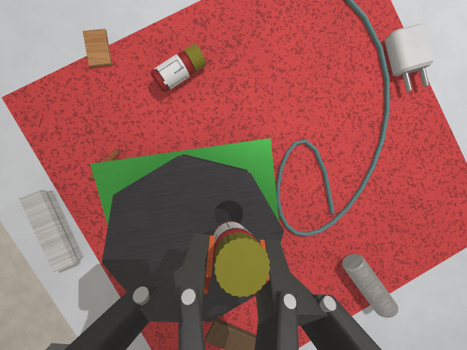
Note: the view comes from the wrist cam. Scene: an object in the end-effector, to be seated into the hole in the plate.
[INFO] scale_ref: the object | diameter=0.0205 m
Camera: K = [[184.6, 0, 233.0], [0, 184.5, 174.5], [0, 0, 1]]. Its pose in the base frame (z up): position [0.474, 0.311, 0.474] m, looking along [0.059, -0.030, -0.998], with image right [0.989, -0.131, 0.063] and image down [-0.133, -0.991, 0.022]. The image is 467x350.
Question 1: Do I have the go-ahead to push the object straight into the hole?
Not yet. Swing the object's back end 3.8° left and 16.7° farther from the camera, pivoting on its leading end. Shift the object 1.3 mm right and 4.7 mm closer to the camera. Then push it straight in.

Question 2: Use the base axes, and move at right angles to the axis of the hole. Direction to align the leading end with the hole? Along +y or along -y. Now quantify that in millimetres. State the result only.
+y, 4.7 mm

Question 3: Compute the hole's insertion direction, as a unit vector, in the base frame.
[0.00, 0.15, -0.99]

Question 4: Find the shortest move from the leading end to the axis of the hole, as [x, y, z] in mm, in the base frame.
[1.3, 4.7, 0.7]
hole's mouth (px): (228, 214)
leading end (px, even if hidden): (229, 237)
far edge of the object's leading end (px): (232, 251)
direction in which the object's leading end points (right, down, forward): [-0.11, 0.13, 0.99]
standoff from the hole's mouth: 24.6 mm
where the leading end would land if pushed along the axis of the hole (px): (227, 221)
